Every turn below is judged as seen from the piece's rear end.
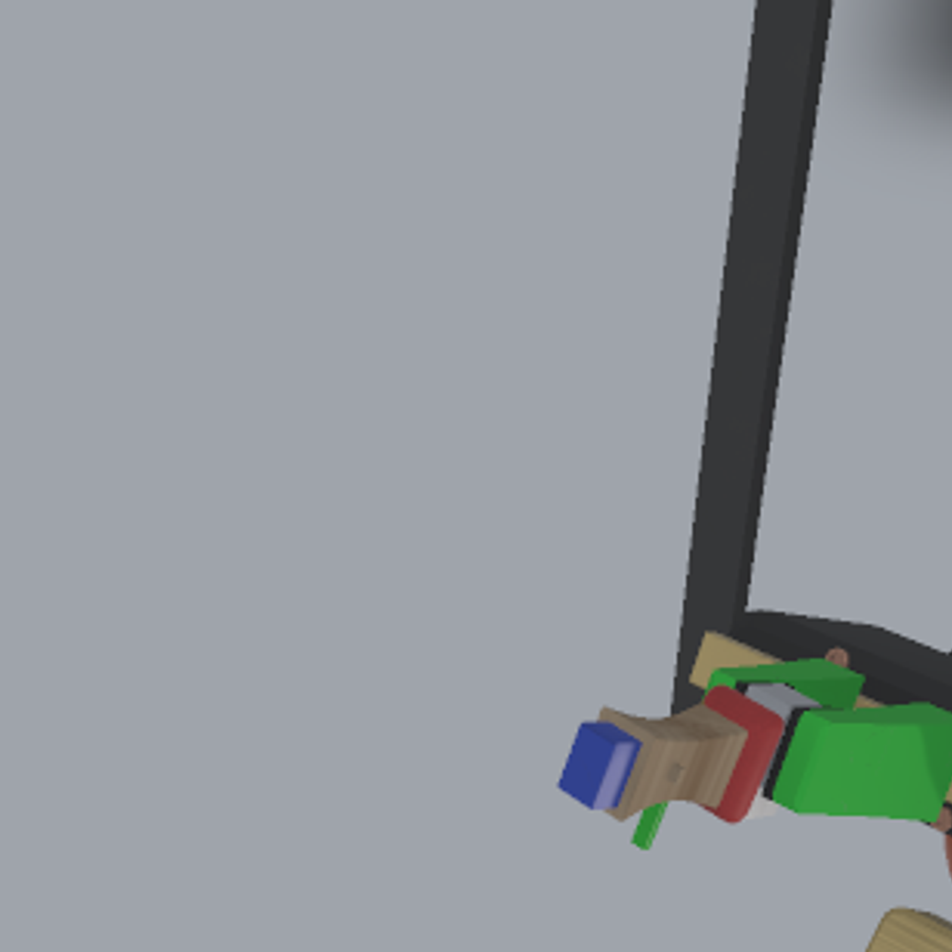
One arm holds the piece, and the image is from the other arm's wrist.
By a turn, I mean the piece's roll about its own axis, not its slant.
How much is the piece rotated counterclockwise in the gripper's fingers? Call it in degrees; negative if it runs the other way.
+4

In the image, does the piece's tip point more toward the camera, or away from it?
toward
